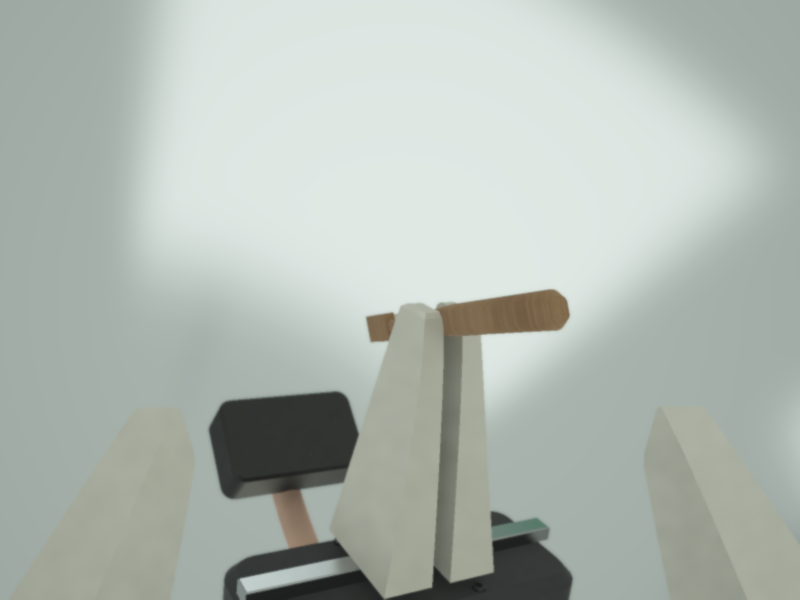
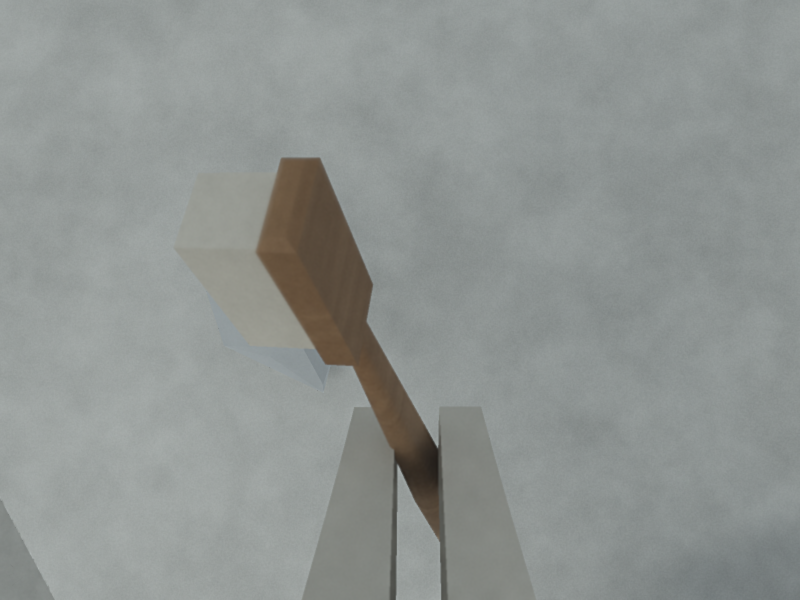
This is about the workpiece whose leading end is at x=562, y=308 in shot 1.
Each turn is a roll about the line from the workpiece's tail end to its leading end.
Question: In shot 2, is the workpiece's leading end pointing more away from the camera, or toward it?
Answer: Away

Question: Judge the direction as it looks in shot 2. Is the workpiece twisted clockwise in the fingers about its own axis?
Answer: Yes

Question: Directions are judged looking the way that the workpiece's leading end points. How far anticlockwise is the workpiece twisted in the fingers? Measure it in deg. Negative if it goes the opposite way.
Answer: -8

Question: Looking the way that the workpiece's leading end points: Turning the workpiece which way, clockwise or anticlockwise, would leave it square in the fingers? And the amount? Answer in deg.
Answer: 8° anticlockwise

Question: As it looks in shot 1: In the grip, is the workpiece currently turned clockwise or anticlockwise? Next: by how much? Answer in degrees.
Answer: 8° anticlockwise
